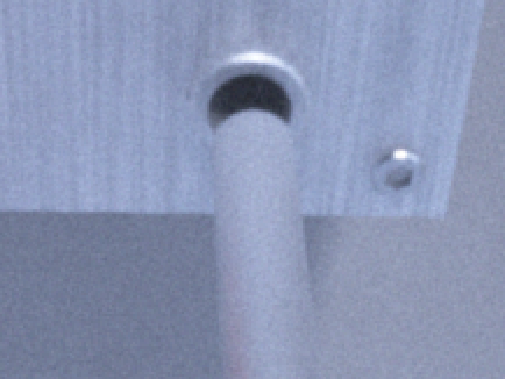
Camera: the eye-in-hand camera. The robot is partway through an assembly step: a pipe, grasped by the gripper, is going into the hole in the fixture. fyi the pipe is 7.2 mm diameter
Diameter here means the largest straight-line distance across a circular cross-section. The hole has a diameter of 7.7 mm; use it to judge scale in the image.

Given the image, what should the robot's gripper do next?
It's lined up and straight, so push it straight in.

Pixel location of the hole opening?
x=249, y=112

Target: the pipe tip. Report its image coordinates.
x=252, y=146

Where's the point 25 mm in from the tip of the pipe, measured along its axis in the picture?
x=266, y=325

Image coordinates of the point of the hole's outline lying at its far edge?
x=252, y=148

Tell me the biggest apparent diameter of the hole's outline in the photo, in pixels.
85 px

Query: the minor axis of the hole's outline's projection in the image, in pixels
74 px

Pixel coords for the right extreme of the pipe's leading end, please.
x=292, y=142

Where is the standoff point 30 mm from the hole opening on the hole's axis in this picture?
x=265, y=319

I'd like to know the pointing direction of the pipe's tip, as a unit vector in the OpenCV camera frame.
[0.00, -0.72, 0.69]

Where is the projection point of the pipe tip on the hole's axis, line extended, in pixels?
x=252, y=146

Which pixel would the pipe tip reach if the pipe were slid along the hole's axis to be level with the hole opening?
x=249, y=112
